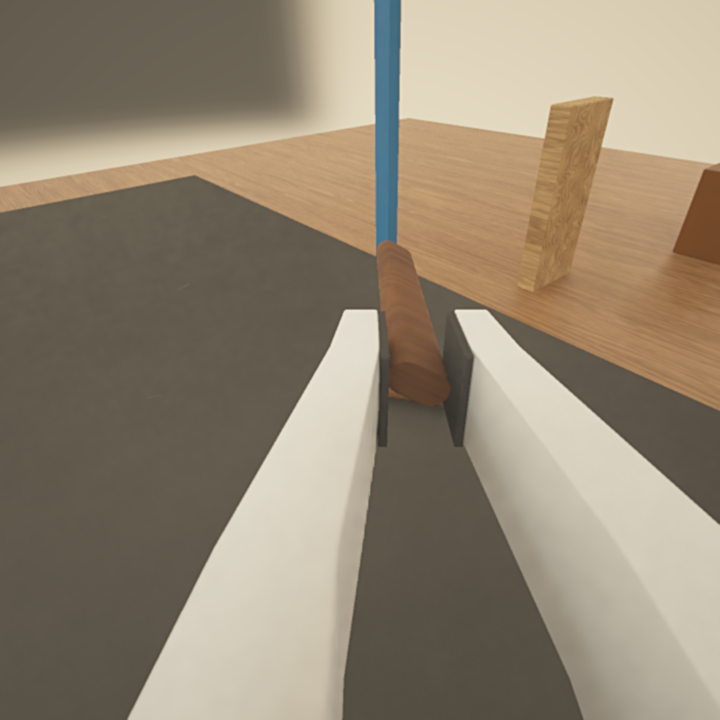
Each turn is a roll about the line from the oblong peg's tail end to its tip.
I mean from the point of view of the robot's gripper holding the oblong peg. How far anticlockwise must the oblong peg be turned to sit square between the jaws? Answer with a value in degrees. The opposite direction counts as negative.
+28
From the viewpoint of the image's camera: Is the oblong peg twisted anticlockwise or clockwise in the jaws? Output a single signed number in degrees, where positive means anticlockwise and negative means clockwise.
-28
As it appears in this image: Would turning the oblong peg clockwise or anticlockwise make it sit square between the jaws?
Anticlockwise
